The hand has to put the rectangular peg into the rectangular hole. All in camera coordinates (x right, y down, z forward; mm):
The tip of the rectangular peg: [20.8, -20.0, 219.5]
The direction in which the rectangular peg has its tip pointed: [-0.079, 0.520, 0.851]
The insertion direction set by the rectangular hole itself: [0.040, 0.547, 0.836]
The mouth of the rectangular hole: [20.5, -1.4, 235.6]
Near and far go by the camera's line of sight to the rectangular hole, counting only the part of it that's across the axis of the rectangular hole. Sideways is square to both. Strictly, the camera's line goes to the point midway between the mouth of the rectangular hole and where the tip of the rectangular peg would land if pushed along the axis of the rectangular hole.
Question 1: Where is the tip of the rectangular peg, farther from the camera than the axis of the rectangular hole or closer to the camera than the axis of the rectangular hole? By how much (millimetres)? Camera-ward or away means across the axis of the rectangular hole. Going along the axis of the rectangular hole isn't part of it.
6.8 mm farther
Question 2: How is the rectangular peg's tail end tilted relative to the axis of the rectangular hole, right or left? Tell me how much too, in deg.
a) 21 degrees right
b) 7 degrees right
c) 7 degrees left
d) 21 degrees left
b
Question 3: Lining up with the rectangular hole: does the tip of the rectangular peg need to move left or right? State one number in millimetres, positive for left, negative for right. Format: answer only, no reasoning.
+0.5
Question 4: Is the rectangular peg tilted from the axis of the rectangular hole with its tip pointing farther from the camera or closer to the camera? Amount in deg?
1 degree farther
